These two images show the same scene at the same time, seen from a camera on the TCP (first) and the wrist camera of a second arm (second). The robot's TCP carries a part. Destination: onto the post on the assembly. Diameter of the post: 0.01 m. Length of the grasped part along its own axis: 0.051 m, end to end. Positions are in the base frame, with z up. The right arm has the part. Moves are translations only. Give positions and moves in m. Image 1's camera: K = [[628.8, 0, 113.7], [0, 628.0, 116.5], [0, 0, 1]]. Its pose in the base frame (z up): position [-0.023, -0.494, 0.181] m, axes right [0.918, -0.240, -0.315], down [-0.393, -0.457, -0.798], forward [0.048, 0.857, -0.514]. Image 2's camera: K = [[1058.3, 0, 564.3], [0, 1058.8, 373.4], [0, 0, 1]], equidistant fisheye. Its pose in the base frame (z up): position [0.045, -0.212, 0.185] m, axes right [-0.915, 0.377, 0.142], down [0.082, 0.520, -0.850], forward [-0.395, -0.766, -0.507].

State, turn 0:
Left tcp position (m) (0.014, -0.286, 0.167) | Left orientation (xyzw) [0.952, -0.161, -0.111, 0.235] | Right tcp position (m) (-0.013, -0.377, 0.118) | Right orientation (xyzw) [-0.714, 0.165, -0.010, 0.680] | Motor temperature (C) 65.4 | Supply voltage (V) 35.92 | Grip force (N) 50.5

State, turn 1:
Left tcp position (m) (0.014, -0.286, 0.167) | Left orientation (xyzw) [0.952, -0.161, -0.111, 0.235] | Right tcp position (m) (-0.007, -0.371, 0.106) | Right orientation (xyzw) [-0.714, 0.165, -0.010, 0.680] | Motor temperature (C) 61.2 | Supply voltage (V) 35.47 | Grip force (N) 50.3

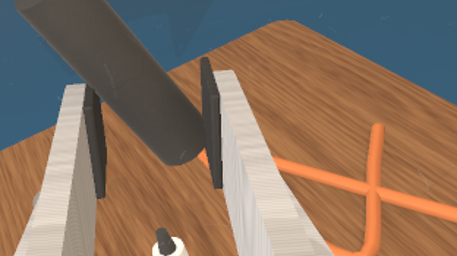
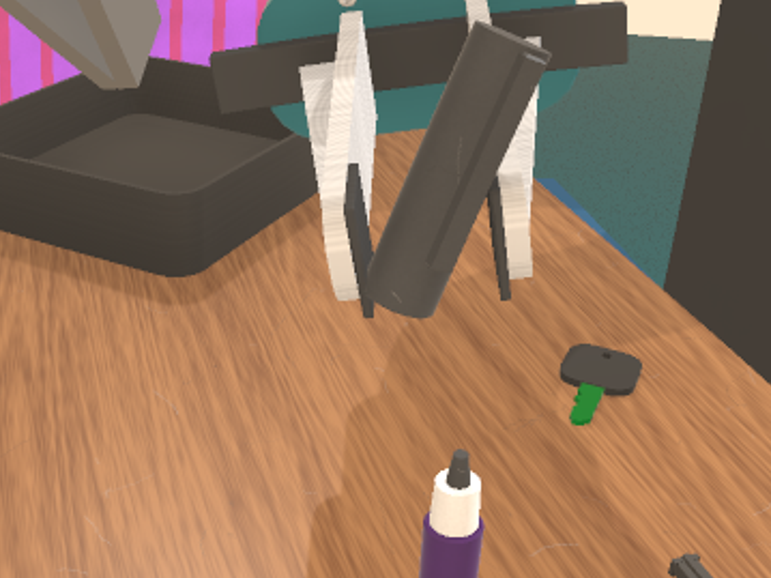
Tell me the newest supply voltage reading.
35.47 V

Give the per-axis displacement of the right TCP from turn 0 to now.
(0.006, 0.006, -0.012)

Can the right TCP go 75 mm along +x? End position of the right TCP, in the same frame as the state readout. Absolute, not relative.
(0.068, -0.371, 0.106)

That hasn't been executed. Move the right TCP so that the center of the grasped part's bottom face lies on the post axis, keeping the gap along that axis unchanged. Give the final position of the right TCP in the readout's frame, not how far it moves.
(-0.019, -0.363, 0.106)
